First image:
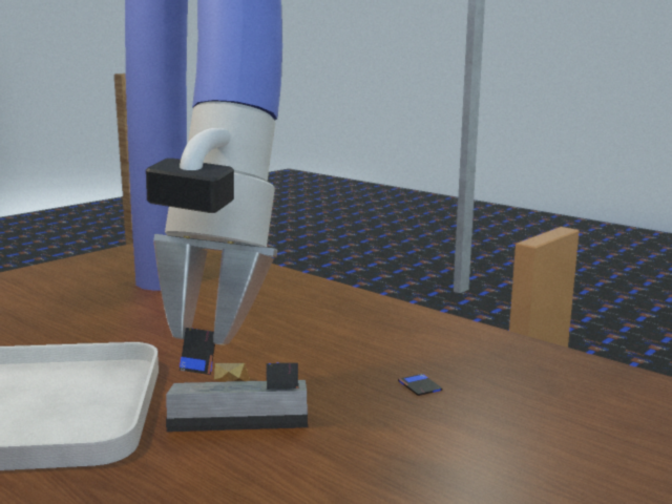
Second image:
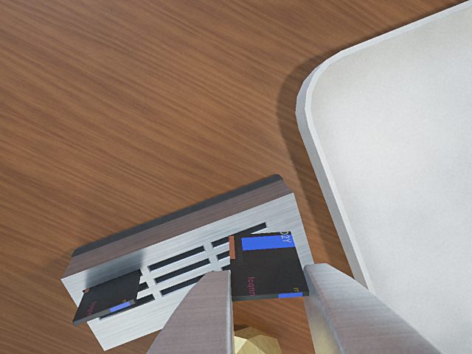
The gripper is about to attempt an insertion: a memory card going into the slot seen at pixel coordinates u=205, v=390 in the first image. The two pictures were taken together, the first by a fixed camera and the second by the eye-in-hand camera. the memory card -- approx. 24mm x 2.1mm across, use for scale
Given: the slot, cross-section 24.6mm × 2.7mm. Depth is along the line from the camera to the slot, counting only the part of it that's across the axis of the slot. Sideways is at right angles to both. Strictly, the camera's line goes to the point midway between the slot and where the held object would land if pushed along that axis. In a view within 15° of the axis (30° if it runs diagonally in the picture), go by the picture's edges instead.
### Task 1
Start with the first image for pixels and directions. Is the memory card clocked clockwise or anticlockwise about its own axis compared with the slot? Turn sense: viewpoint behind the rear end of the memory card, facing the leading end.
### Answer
clockwise
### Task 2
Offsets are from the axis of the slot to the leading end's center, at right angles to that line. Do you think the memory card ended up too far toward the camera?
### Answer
Yes
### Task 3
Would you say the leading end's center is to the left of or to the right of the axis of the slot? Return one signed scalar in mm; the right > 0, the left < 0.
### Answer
-7.8
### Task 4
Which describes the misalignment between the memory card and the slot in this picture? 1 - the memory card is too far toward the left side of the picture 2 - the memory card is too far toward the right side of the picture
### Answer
1
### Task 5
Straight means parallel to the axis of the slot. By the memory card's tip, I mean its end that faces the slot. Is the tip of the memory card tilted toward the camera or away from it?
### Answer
toward
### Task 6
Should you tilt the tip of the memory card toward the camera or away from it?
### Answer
away
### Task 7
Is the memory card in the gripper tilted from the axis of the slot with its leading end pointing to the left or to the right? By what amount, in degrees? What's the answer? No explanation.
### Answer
left, 9.5 degrees
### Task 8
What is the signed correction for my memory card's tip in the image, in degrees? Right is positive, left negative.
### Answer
9.5°
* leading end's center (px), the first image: [194, 372]
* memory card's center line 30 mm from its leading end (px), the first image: [201, 332]
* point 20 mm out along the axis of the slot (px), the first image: [205, 363]
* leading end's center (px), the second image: [259, 235]
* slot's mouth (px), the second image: [239, 235]
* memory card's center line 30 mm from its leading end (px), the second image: [269, 292]
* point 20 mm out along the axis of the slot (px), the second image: [248, 259]
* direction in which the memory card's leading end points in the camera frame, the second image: [-0.05, -0.46, 0.89]
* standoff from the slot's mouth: 14.6 mm
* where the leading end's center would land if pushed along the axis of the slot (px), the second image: [252, 219]
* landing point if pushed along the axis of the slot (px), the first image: [195, 392]
